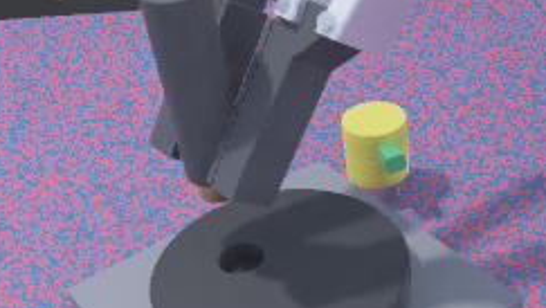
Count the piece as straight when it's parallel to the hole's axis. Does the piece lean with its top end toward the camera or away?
toward

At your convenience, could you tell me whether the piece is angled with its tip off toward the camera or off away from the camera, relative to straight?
Away

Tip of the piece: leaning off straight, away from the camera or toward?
Away

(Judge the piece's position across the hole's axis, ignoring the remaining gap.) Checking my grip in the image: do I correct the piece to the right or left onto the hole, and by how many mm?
Right, 1.1 mm

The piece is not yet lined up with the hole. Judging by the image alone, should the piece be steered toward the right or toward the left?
Toward the right
